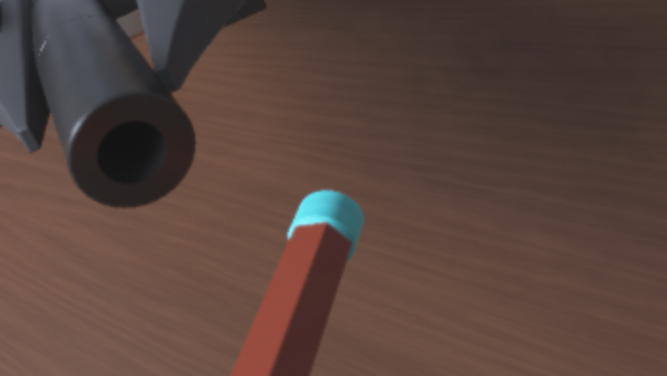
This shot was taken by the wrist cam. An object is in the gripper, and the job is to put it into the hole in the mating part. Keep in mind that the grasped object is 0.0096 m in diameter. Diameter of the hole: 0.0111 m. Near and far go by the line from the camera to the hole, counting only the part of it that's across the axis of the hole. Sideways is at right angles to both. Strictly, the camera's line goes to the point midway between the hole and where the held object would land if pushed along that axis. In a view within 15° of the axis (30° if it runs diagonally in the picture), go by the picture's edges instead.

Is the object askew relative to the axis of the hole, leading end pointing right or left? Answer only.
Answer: Right
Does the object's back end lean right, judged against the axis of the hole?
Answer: No
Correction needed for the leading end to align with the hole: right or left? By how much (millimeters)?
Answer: 19.6 mm left
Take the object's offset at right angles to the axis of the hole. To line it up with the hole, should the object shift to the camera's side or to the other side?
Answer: the camera's side
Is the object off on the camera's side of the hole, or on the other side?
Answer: the other side
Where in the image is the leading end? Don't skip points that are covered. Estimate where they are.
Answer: (331, 212)
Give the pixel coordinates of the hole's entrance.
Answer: (131, 153)
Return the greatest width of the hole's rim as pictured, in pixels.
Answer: 71
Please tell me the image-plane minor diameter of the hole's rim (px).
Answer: 61
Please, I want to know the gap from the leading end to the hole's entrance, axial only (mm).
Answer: 2.3
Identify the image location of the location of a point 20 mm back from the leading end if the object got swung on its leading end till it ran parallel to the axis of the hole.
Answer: (396, 283)
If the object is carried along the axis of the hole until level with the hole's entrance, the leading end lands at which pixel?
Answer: (325, 206)
